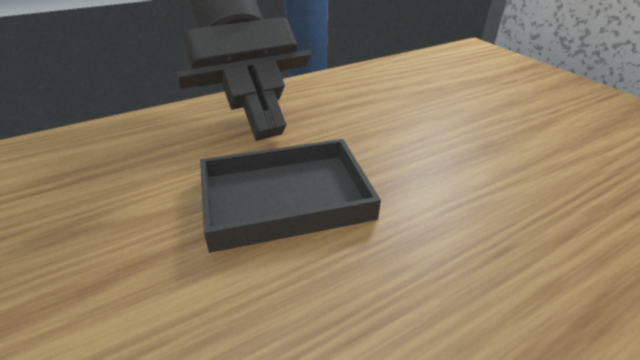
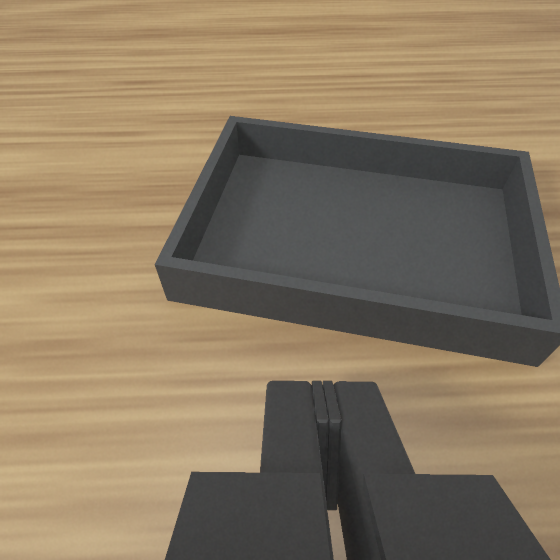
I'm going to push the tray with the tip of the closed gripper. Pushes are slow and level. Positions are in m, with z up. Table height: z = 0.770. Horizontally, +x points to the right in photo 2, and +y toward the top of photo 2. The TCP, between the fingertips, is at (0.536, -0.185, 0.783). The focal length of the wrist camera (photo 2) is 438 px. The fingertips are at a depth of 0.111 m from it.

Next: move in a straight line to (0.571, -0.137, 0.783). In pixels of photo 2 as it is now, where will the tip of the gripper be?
(421, 271)

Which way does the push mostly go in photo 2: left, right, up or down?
up

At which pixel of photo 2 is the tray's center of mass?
(357, 228)

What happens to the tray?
It slides, and turns counterclockwise by about 20° (seen from above).

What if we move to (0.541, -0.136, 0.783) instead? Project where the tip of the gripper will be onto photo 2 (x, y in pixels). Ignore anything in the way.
(329, 271)

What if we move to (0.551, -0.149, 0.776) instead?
(358, 315)
